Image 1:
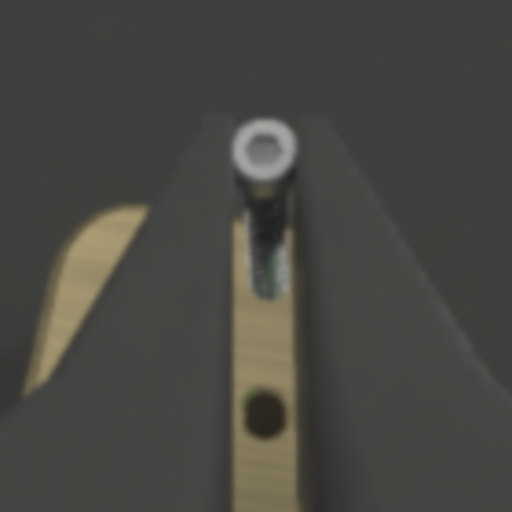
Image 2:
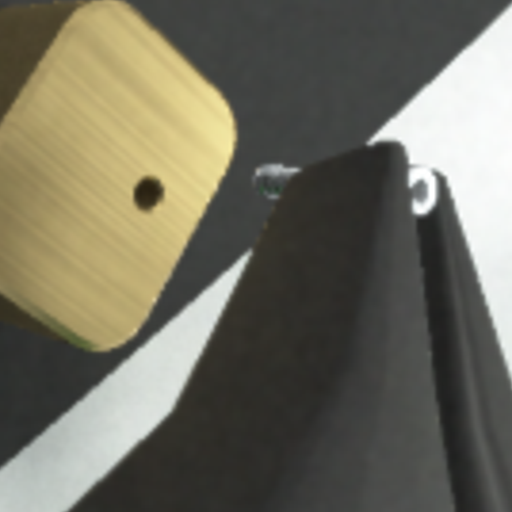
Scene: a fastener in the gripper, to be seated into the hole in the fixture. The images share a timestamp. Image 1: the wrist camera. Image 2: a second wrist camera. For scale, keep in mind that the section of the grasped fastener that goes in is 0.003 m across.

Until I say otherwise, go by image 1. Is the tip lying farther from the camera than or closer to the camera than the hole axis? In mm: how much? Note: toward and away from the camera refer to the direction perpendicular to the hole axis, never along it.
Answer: Farther, 3 mm

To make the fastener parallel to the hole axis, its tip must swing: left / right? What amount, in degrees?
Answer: Left, 1°

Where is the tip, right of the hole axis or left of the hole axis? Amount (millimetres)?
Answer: 0 mm

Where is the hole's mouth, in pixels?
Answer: (265, 413)

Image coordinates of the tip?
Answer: (268, 282)

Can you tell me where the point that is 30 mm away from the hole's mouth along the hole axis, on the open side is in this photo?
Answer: (268, 247)

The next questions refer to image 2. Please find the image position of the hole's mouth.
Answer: (148, 194)

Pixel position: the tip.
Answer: (263, 180)

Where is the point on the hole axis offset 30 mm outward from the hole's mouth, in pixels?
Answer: (345, 218)

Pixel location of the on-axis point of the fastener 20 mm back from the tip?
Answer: (413, 190)

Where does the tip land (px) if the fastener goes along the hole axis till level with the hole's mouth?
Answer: (159, 170)

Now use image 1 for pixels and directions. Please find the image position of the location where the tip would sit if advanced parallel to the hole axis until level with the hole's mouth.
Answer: (266, 373)

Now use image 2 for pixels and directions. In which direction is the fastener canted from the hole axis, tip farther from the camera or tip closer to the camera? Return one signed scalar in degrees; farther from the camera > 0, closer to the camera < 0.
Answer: +1
